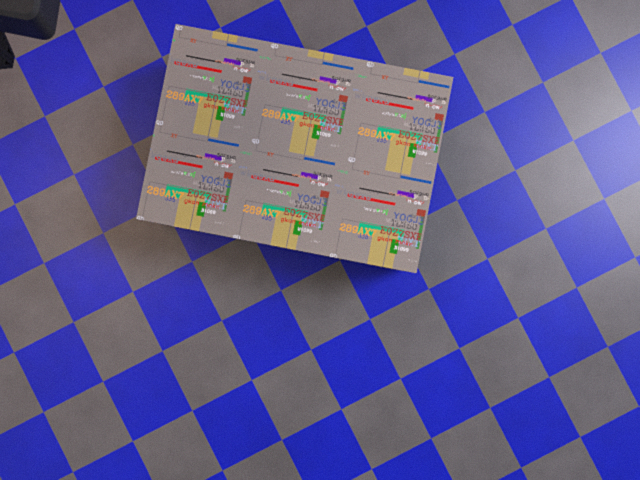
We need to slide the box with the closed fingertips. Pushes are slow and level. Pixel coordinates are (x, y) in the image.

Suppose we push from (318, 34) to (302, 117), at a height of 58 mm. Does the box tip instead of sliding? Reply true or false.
false
